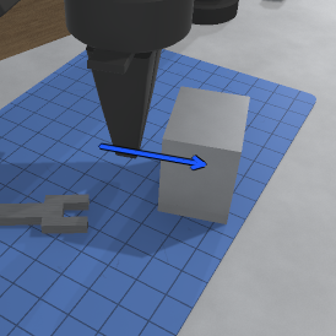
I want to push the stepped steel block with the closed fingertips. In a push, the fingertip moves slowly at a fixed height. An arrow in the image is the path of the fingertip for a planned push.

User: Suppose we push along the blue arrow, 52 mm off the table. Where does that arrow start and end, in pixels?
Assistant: From (101, 146) to (203, 164)

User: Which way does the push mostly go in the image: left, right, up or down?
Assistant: right

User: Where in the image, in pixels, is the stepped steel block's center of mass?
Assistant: (205, 149)

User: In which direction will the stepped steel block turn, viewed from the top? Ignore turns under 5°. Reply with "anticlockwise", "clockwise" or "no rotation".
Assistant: anticlockwise
